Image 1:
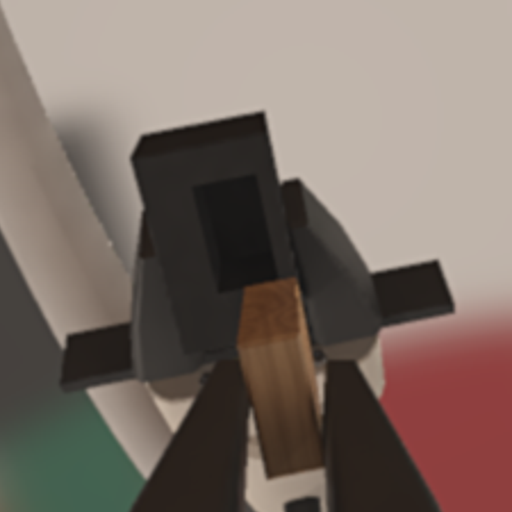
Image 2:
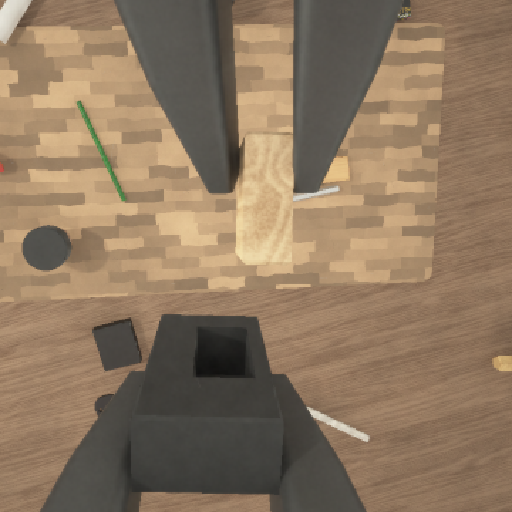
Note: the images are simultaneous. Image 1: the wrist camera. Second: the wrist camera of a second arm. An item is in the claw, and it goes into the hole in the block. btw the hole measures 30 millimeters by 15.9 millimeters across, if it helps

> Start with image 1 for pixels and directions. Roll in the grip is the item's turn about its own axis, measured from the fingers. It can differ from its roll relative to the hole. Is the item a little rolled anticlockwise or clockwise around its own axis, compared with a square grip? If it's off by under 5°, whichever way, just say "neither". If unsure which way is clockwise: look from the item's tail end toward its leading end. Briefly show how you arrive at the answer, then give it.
Across its leading end, its midline runs from (260, 341) to (303, 332)
Square in the fingers, that would run from (260, 337) to (303, 337)
So it's rolled about 11° anticlockwise
Final answer: Anticlockwise
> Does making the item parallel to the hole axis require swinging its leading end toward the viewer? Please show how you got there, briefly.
Leading end at (282, 337)
20 mm back along its center line: (282, 383)
If it were straight, that would be at (287, 402)
The difference has a component of 17.6 px toward the viewer
At about 4.65 px/mm, that's 17.6 / 4.65 = 3.8 mm
Its tail end leans asin(3.8 / 20) = 11° that way, so its leading end points away from the viewer
Final answer: Yes
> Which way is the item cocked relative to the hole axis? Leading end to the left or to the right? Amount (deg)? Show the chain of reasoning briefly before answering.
Leading end at (282, 337)
20 mm back along its center line: (282, 383)
If it were straight, that would be at (287, 402)
The difference has a component of 4.1 px to the left
At about 5.51 px/mm, that's 4.1 / 5.51 = 0.7 mm
Its tail end leans asin(0.7 / 20) = 2° that way, so its leading end points to the right
Final answer: 2° right
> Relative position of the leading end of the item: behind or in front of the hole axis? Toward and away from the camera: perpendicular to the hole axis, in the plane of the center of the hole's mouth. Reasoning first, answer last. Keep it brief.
Image 1: leading end at (282, 337), hole at (236, 235)
Image 2: leading end at (260, 260), hole at (222, 349)
Let g be the gap along the axis, d the offset away from image 1's camera, and s the offset to the right in image 1
s ≈ 9.9 mm
In image 1 it looks 20.9 mm out along the axis: 0.44 g + 0.9 d - 0.06 s = 20.9
In image 2 it looks 21.6 mm out along the axis: 0.89 g - 0.46 d - 0.07 s = 21.6
Solving: g = 29.8 mm, d = 9.3 mm
Final answer: Behind
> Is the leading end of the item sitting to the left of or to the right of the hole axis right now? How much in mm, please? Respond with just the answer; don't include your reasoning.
9.9 mm right
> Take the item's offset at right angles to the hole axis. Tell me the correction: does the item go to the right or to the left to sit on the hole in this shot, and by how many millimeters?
To the left, 9.9 millimeters
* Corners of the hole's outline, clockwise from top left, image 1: (190, 186), (256, 173), (279, 281), (217, 294)
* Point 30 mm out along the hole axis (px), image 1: (233, 300)
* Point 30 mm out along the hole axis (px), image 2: (226, 248)
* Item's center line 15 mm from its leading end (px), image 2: (261, 199)
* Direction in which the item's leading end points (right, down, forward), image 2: [-0.02, 1.00, 0.02]
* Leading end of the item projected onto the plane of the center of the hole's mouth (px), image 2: (254, 370)
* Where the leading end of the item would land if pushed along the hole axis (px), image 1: (276, 267)
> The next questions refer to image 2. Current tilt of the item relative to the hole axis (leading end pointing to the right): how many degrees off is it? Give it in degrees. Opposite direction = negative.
1
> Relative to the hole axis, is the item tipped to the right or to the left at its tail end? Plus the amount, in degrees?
1° left
